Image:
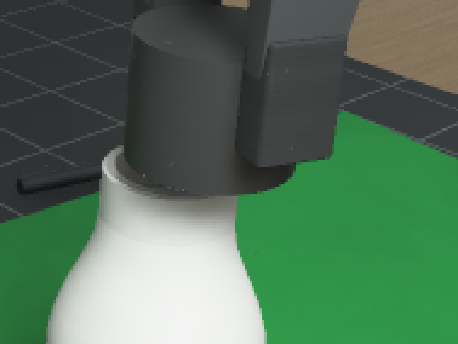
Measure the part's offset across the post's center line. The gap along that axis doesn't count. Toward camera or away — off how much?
11 mm toward the camera.

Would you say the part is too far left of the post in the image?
No
